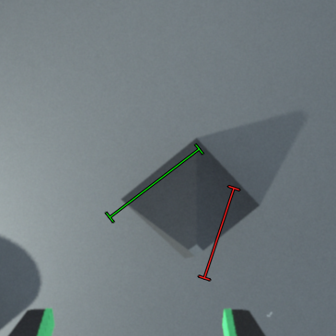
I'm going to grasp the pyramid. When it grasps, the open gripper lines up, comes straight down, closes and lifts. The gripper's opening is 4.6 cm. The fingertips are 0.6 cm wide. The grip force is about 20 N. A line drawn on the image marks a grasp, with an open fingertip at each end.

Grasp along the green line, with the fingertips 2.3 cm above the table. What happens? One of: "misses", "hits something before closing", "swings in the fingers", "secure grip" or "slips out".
misses
